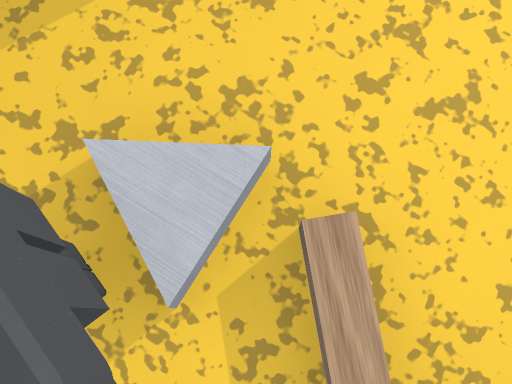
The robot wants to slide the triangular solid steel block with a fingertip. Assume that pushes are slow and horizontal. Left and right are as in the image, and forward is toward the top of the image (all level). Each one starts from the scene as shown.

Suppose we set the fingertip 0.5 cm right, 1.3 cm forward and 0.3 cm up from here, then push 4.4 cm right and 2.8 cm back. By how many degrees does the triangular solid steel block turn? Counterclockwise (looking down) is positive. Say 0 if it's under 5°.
17

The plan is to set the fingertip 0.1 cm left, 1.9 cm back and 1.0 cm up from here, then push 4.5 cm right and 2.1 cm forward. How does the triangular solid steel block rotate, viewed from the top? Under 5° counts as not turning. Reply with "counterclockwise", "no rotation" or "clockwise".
counterclockwise

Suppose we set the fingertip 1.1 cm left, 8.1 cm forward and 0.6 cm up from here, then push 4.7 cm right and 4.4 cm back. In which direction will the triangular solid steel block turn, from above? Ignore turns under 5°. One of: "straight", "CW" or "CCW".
CCW

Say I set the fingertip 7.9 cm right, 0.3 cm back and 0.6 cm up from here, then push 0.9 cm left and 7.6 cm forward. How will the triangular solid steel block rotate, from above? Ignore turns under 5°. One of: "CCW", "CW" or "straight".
CCW

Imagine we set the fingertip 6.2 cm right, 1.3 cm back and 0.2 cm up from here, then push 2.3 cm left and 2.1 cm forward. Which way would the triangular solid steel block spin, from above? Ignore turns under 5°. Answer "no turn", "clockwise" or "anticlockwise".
clockwise

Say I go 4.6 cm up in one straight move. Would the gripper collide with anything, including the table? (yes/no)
no

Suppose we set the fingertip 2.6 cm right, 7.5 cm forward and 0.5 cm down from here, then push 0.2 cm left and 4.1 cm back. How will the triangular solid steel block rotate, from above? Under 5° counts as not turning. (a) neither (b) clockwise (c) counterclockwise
c
